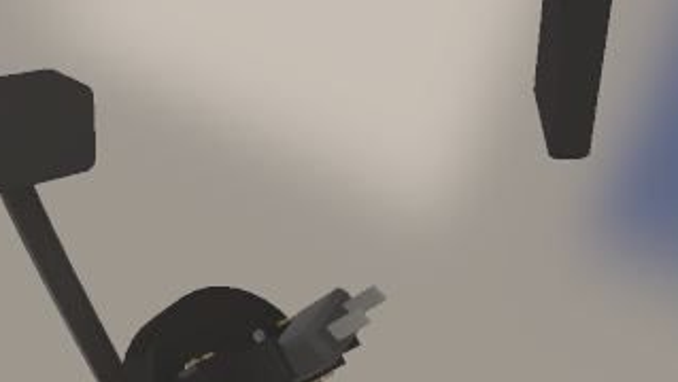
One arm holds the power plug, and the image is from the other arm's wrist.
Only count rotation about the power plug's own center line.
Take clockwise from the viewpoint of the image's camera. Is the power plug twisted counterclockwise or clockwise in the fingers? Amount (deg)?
counterclockwise, 21°
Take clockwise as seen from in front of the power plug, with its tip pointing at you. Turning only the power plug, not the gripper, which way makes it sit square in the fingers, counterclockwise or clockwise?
clockwise
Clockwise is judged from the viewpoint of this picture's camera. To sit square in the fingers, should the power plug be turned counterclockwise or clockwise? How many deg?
clockwise, 21°
